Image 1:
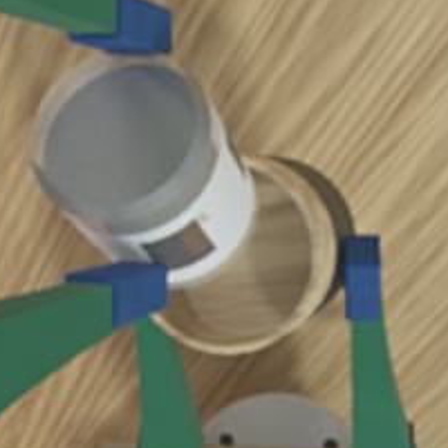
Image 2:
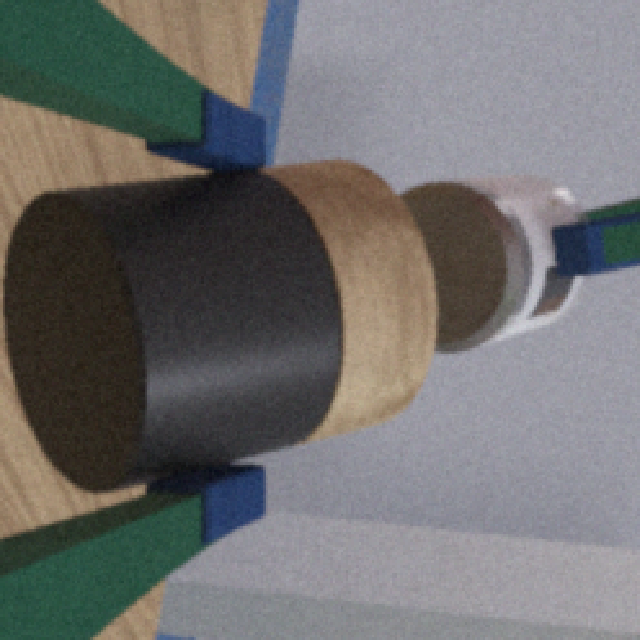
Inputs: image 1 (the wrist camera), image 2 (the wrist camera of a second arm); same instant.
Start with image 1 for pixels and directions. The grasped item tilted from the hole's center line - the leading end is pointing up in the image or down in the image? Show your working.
Leading end at (179, 213)
30 mm back along its center line: (134, 154)
If it were straight, that would be at (126, 221)
The difference has a component of 64.1 px up in the image
At about 5.93 px/mm, that's 64.1 / 5.93 = 10.8 mm
Its rear end leans asin(10.8 / 30) = 21° that way, so its leading end points down in the image
Final answer: down
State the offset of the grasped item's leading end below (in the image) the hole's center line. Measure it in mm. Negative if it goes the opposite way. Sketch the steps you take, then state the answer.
Leading end at (179, 213), hole at (221, 253)
Gap along the axis ≈ 28.3 mm
Pushed straight in, it lands at (218, 208)
Its miss has a component of 44.8 px up in the image
Scale that way ≈ 4.64 px/mm
Offset = 44.8 / 4.64 = 9.7 mm
Final answer: -9.7
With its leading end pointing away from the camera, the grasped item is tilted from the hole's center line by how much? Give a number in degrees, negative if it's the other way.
+6
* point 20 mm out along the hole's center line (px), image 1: (194, 261)
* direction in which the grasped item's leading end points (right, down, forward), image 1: [0.31, 0.38, 0.87]
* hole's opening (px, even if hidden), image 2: (346, 293)
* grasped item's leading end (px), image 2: (436, 268)
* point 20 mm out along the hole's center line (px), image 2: (439, 276)
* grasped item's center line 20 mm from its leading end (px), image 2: (482, 259)
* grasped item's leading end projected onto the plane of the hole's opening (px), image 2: (309, 291)
